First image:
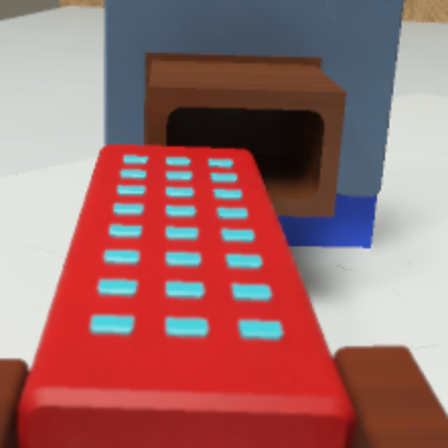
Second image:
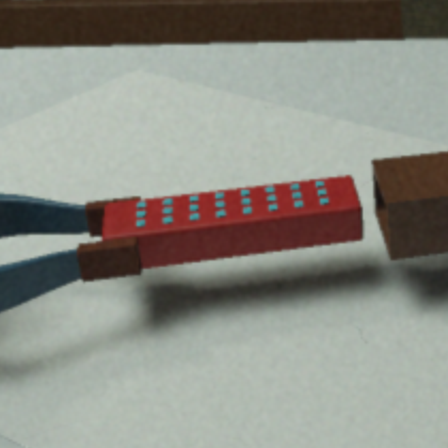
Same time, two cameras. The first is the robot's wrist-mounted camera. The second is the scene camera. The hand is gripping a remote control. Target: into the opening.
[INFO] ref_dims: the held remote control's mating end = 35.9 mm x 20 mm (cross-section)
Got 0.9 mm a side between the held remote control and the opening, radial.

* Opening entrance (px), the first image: (244, 154)
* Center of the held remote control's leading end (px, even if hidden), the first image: (175, 187)
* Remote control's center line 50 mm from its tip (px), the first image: (177, 261)
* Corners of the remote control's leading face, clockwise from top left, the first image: (104, 148), (248, 154), (243, 225), (103, 220)
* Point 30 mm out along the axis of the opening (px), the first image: (256, 187)
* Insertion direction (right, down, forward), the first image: [-0.01, -0.38, 0.92]
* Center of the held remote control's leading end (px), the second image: (358, 206)
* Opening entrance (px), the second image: (380, 208)
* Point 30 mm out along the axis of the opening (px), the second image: (317, 216)
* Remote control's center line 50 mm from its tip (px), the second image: (254, 219)
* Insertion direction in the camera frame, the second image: [0.96, -0.12, 0.24]
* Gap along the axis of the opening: 8.8 mm
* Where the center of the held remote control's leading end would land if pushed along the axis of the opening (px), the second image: (376, 204)
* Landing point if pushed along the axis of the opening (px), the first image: (174, 178)
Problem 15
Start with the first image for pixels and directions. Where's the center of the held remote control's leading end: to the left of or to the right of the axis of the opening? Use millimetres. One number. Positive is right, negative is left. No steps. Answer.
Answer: -16.7
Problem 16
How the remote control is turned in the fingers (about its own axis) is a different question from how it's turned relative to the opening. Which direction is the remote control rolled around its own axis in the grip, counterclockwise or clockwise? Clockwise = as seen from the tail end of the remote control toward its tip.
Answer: Clockwise
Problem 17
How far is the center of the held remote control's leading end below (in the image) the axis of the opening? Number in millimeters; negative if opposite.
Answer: 5.9
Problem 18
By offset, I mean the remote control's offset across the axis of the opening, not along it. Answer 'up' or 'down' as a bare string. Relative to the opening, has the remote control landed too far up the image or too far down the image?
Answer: down
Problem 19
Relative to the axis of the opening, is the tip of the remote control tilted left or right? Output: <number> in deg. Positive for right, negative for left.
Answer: 0
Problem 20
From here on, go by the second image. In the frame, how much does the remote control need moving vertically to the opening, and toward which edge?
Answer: 2.3 mm, toward the bottom edge
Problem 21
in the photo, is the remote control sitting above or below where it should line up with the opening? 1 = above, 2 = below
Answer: 1
